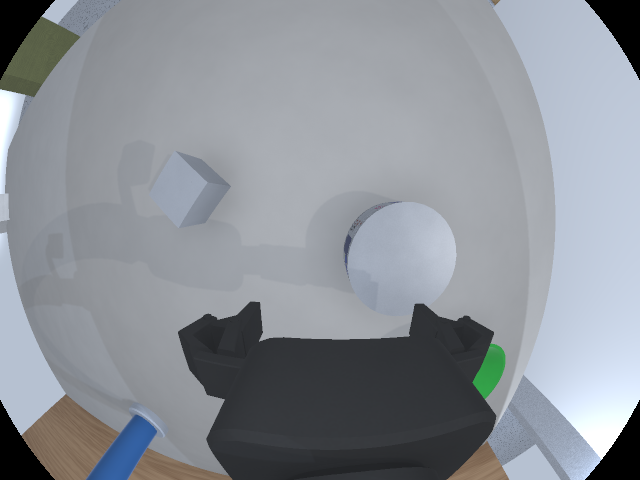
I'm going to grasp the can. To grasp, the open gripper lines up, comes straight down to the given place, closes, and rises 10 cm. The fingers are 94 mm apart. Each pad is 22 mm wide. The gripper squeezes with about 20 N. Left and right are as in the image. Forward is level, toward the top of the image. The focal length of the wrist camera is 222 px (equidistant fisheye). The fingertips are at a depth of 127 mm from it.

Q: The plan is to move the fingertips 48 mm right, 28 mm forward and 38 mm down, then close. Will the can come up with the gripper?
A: Yes
